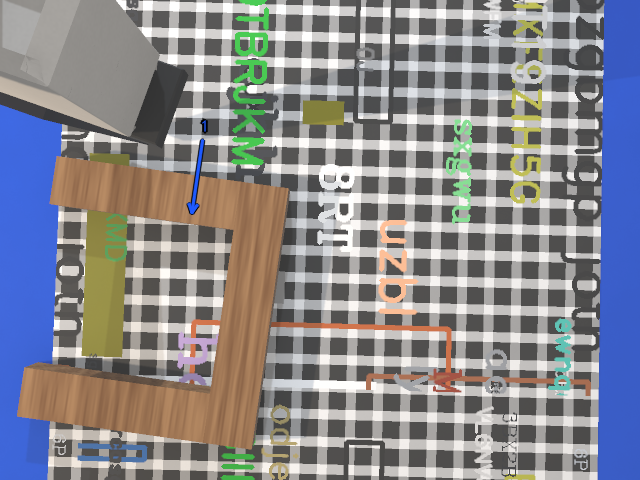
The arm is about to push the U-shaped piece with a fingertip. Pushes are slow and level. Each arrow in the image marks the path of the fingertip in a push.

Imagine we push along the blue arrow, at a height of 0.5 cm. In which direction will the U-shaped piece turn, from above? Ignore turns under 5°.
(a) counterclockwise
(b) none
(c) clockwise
b

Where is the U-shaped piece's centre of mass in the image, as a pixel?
(180, 303)
